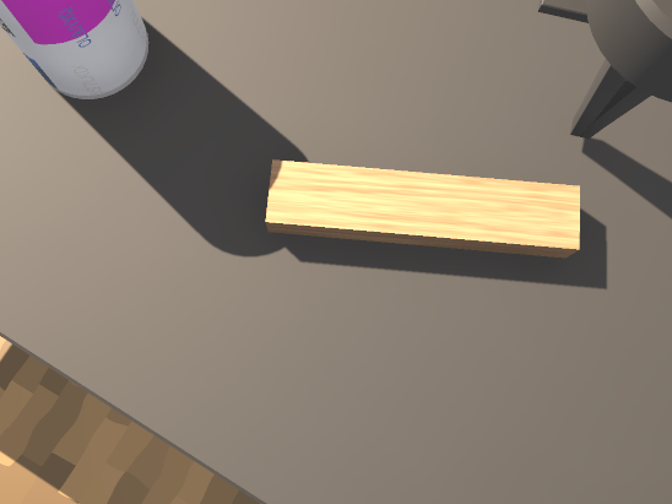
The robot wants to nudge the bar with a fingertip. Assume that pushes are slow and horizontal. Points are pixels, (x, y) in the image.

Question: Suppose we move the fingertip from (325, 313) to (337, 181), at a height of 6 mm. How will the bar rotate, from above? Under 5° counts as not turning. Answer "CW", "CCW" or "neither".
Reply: CW
